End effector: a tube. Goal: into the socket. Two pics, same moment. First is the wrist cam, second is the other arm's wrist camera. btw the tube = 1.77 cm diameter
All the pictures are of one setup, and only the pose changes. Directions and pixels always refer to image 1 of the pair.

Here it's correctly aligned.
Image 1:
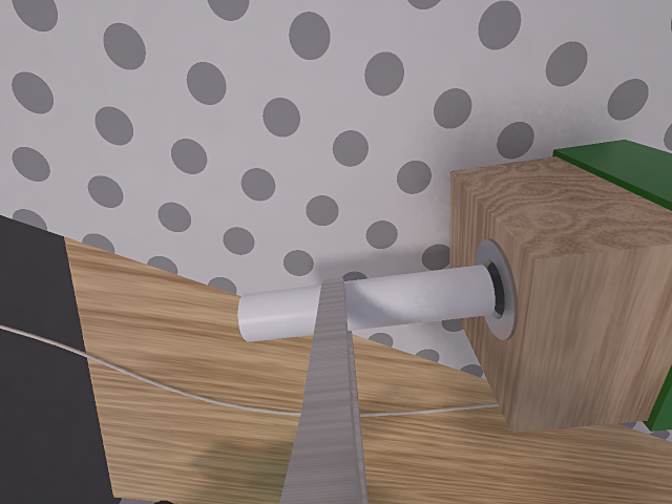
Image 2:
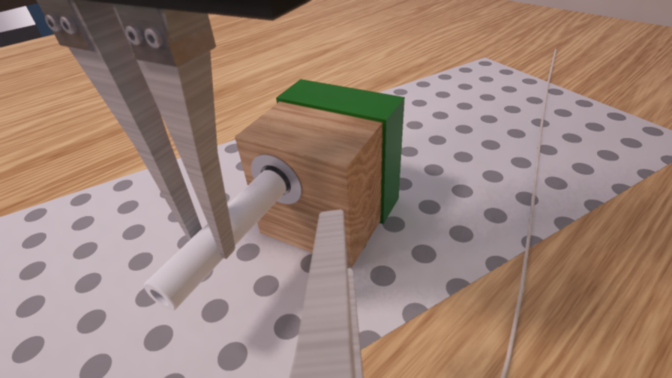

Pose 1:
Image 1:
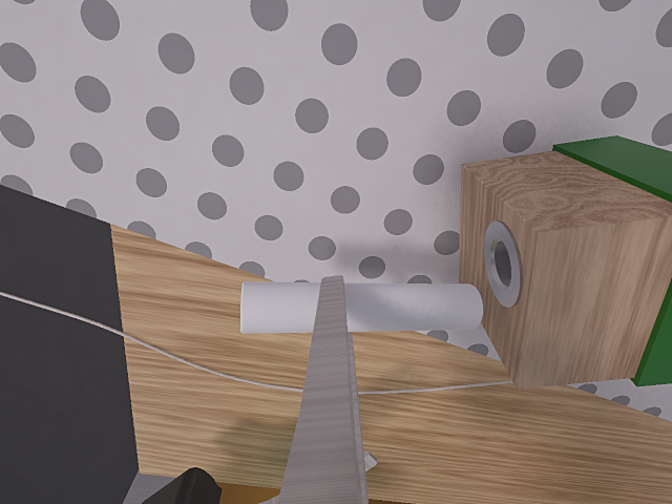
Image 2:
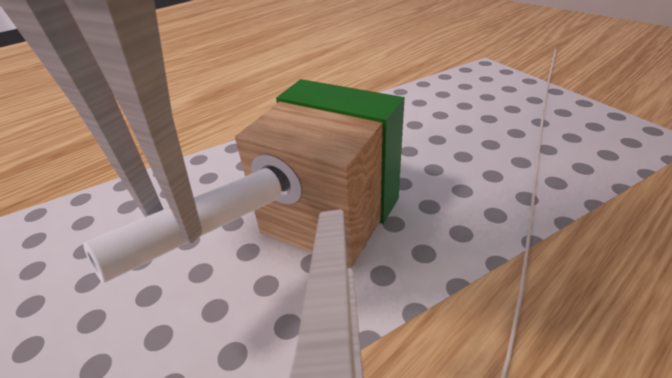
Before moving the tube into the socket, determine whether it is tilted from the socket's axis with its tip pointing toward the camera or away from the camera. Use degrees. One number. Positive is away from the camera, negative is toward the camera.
17.1
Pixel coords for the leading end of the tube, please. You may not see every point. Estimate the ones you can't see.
[469, 306]
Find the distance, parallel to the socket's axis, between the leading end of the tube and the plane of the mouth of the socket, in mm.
15.8 mm
